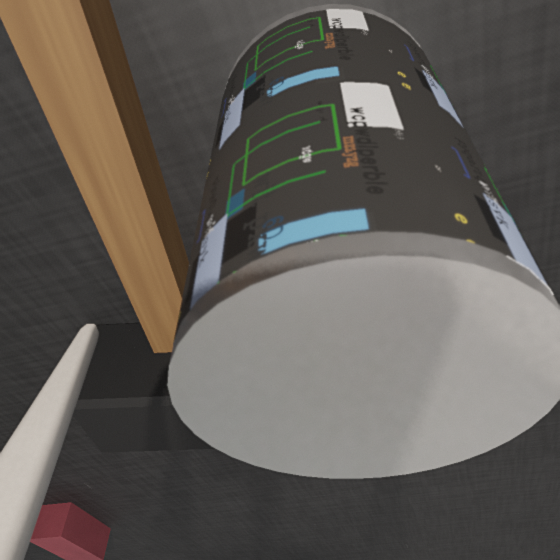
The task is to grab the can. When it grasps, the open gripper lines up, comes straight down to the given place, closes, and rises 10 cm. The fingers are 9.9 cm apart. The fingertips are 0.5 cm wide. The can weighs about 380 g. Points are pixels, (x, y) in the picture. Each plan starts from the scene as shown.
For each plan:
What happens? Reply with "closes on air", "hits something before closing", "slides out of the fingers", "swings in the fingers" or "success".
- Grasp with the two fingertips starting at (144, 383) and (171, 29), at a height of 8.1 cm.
closes on air
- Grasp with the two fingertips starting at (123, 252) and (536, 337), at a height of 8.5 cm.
success
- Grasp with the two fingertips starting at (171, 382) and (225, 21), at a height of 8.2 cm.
slides out of the fingers
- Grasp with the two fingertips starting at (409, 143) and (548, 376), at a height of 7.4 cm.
hits something before closing
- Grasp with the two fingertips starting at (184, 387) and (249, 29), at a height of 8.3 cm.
slides out of the fingers
